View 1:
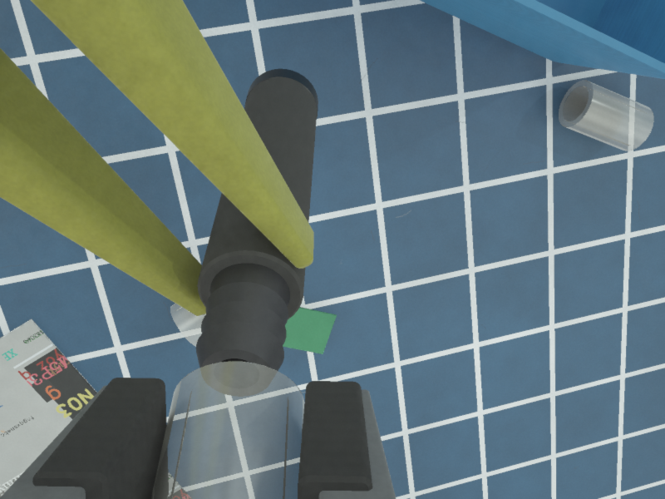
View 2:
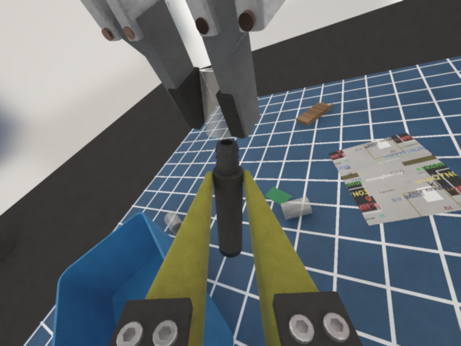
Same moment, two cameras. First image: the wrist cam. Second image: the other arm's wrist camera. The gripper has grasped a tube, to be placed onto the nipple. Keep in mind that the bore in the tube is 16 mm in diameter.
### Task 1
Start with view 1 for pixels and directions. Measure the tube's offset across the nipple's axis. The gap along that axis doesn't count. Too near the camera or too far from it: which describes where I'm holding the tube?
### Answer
Too near the camera.

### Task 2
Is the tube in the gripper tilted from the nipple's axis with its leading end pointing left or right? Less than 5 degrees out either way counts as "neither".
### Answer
neither

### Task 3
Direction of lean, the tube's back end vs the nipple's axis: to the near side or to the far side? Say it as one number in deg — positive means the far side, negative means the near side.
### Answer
0.5

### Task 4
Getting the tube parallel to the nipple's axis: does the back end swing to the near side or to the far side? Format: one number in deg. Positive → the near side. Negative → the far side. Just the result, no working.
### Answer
0.5
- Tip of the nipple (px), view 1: [236, 373]
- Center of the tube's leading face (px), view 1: [239, 403]
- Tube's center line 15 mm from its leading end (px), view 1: [229, 489]
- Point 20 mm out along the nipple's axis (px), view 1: [218, 480]
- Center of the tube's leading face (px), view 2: [223, 132]
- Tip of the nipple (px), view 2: [226, 142]
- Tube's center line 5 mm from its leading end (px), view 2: [223, 124]
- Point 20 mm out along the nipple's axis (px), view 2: [225, 109]
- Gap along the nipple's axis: 6.7 mm
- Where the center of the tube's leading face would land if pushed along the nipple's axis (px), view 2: [224, 142]
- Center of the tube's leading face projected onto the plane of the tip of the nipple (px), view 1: [244, 370]
